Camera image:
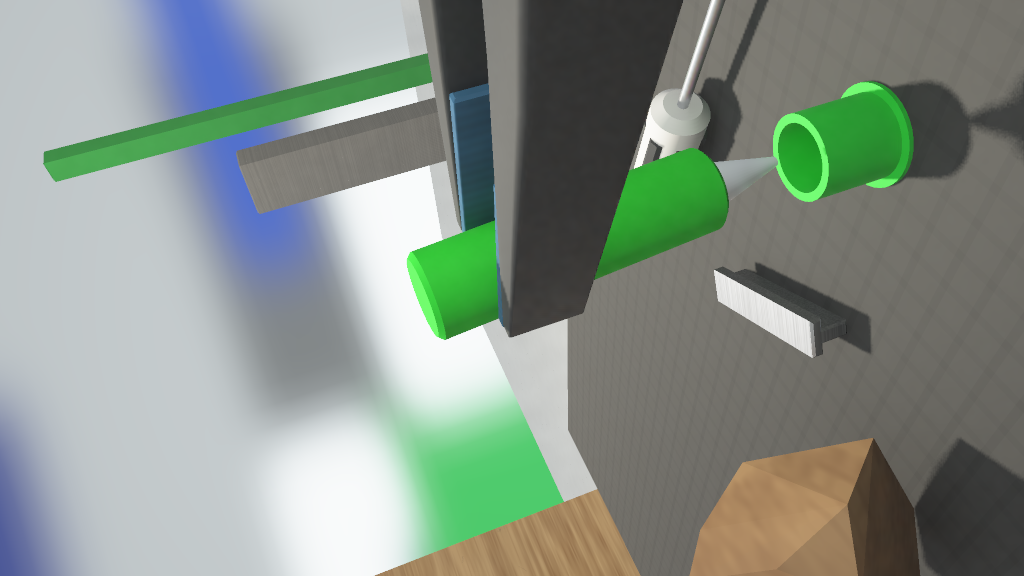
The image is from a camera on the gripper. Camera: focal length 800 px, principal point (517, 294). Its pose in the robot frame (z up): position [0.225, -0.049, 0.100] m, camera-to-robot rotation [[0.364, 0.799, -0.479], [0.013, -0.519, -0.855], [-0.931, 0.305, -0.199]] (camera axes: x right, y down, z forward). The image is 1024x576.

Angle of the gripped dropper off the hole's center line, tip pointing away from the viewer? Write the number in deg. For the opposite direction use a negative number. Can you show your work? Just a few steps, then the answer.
Tip at (774, 161)
50 mm back along its center line: (554, 246)
If it were straight, that would be at (546, 232)
The difference has a component of 2.5 px toward the viewer
At about 1.36 px/mm, that's 2.5 / 1.36 = 1.8 mm
Its tail end leans asin(1.8 / 50) = 2° that way, so its tip points away from the viewer
Final answer: 2
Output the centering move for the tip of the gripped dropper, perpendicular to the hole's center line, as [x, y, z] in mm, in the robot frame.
[-0.9, -3.1, 0.0]
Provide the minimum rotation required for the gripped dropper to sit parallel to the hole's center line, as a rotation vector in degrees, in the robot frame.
[0, -4, 0]
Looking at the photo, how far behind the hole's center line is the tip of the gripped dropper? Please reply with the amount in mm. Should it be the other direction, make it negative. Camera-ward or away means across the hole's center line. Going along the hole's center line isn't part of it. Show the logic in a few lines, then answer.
Tip at (774, 161), hole at (799, 158)
Gap along the axis ≈ 7.5 mm
Pushed straight in, it lands at (806, 151)
Its miss has a component of 8.9 px toward the viewer
Scale that way ≈ 2.83 px/mm
Offset = 8.9 / 2.83 = 3.1 mm
Final answer: -3.1
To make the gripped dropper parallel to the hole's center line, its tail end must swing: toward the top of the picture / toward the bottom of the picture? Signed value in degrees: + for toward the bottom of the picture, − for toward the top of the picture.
-3
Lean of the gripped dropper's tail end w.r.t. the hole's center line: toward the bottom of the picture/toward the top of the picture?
Down
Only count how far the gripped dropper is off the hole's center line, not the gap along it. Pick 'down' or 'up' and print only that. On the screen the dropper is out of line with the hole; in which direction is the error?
up
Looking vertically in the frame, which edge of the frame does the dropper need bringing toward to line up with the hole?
The bottom edge
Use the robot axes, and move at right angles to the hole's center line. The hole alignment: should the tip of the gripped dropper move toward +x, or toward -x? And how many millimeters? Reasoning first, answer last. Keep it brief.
Move toward the bottom of the picture ≈ 0.9 mm, along [0.84, -0.54, 0.00]
Move away from the viewer ≈ 3.1 mm, along [-0.54, -0.84, 0.00]
x: 0.9 × 0.84 + 3.1 × -0.54 = -0.9 mm
Final answer: 0.9 mm -x
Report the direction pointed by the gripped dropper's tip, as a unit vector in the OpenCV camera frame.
[0.90, -0.36, 0.23]
